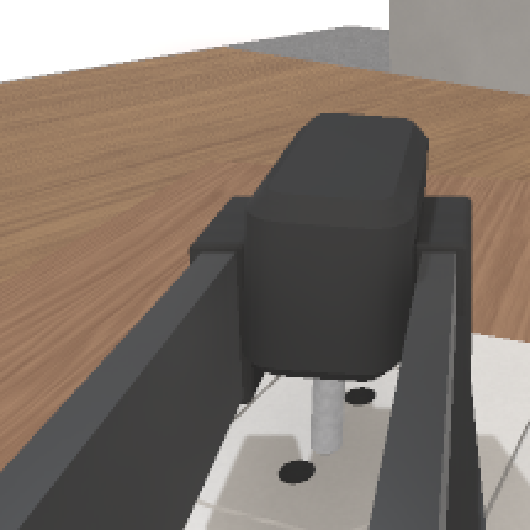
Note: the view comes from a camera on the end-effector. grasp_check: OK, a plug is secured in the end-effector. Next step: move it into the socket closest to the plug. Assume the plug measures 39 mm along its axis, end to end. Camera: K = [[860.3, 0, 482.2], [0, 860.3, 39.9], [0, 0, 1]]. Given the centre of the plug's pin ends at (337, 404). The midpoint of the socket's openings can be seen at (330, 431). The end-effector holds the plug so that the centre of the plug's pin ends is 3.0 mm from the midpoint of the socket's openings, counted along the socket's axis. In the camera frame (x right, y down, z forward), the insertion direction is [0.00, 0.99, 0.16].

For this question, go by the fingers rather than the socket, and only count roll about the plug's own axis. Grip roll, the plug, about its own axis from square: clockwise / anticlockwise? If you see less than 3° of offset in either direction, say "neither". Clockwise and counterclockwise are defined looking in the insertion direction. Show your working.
Across its bottom, its midline runs from (323, 403) to (351, 405)
Square in the fingers, that would run from (323, 403) to (351, 405)
So it's rolled about 0°
So: neither
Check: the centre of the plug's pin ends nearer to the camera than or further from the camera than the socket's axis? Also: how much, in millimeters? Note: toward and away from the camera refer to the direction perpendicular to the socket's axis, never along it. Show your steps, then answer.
Bottom at (337, 404), socket at (330, 431)
Gap along the axis ≈ 3.0 mm
Pushed straight in, it lands at (338, 422)
Its miss has a component of 7.8 px further from the camera
Scale that way ≈ 4.04 px/mm
Offset = 7.8 / 4.04 = 1.9 mm
So: further, 1.9 mm
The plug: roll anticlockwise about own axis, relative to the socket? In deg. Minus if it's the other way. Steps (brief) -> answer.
Across its bottom, its midline runs from (323, 403) to (351, 405)
Matched to the socket, that would run from (324, 400) to (350, 408)
So it's rolled about 19° anticlockwise
So: +19
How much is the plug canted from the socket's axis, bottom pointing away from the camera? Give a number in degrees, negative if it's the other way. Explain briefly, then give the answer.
If it were straight, the plug would be seen about 58° from end-on
It's seen about 56° from end-on
Its rear end leans 58 - 56 = 2° nearer to the camera, so its bottom points further from the camera
So: +2
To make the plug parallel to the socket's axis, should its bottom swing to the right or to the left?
right
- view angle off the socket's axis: 57°
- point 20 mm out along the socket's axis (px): (326, 302)
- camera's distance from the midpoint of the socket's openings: 14.0 cm
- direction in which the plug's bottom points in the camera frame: [-0.08, 0.98, 0.19]
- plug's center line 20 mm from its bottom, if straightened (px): (333, 277)
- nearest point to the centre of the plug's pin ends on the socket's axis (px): (330, 412)
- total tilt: 5°
